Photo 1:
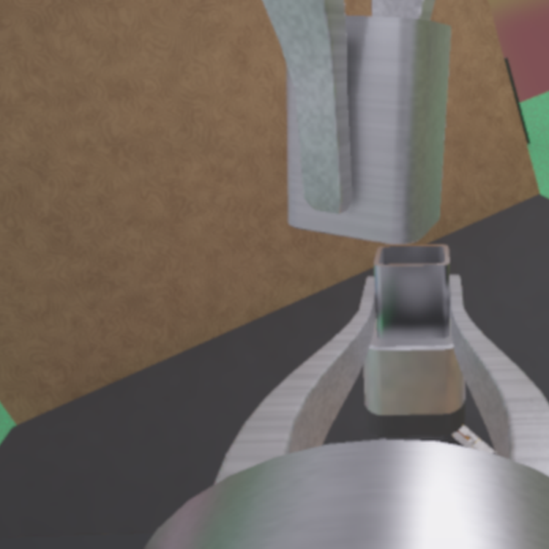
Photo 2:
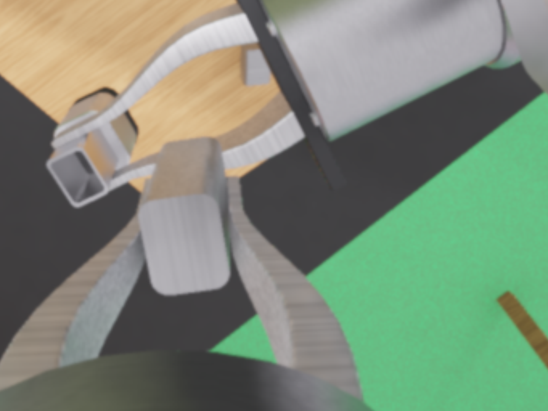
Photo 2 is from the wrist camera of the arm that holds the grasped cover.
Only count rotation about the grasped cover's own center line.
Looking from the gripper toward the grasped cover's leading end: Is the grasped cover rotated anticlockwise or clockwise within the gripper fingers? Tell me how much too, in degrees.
anticlockwise, 8 deg
